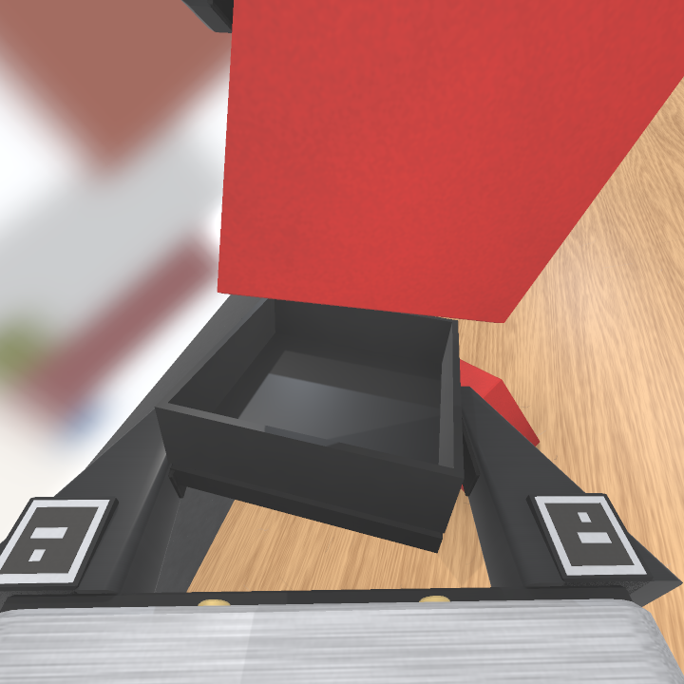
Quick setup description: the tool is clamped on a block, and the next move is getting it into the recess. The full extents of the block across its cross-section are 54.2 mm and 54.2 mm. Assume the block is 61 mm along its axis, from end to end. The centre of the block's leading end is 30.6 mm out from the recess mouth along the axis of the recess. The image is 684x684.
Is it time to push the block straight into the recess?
Not yet. Tilt the block's back end 12 deg left and 11 deg away from the camera, pivoting on its leading end. Turn it 25 deg clockwise, as seen from its back end. Shift the block 3.3 mm toward the camera. Then push it straight in.

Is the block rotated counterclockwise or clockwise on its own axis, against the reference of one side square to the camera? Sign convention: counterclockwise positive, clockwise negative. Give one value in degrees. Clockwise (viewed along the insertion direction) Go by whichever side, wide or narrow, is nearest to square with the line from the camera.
18
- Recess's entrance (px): (337, 354)
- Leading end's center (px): (349, 234)
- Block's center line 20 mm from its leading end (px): (378, 142)
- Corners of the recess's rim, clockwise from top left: (274, 292), (452, 322), (453, 468), (167, 402)
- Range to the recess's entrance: 10.1 cm
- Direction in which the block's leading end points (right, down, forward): [-0.26, 0.70, 0.66]
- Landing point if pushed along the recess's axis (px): (340, 347)
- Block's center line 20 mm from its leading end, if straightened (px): (357, 135)
